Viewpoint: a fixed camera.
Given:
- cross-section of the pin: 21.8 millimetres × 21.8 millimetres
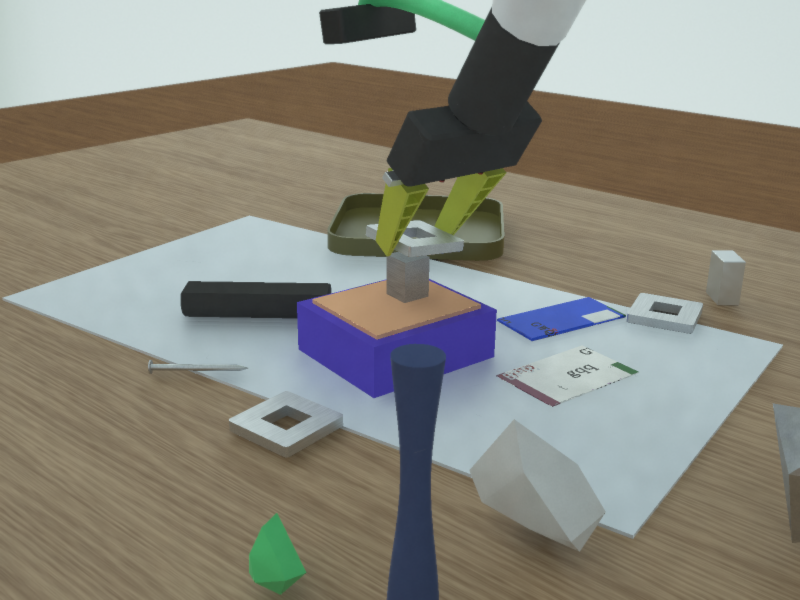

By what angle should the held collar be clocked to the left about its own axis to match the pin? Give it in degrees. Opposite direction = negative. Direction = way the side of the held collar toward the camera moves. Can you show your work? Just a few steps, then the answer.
Across its lower end, its midline runs from (385, 246) to (440, 240)
Matched to the pin, that would run from (385, 245) to (441, 240)
So it's rolled about 1° to the right
So: 1
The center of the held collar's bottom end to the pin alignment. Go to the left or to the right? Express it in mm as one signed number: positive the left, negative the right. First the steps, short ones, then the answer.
Lower end at (413, 242), pin at (408, 255)
Gap along the axis ≈ 8.4 mm
Pushed straight on, it lands at (413, 254)
Its miss has a component of 5.7 px to the right
Scale that way ≈ 1.4 px/mm
Offset = 5.7 / 1.4 = 4.1 mm
So: 4.1
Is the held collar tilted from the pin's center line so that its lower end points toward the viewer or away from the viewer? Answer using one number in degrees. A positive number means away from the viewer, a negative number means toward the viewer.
-2
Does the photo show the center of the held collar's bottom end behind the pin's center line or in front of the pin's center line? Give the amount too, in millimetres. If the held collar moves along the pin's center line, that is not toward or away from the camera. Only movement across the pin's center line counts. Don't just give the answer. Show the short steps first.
Lower end at (413, 242), pin at (408, 255)
Gap along the axis ≈ 8.4 mm
Pushed straight on, it lands at (413, 254)
Its miss has a component of 1.7 px away from the viewer
Scale that way ≈ 0.46 px/mm
Offset = 1.7 / 0.46 = 3.7 mm
So: 3.7 mm behind
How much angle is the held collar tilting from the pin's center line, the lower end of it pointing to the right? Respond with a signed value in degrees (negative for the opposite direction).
-7
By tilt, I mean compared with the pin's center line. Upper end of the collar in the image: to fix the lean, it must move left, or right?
left
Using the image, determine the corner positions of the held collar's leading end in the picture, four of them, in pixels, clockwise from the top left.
(364, 235), (418, 229), (464, 250), (409, 257)
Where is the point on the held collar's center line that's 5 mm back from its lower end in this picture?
(414, 236)
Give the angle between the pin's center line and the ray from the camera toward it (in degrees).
71
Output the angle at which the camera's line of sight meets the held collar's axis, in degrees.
73
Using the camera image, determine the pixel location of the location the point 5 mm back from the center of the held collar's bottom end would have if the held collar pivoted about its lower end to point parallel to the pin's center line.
(414, 236)
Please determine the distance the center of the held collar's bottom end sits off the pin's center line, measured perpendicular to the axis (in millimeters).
5.4
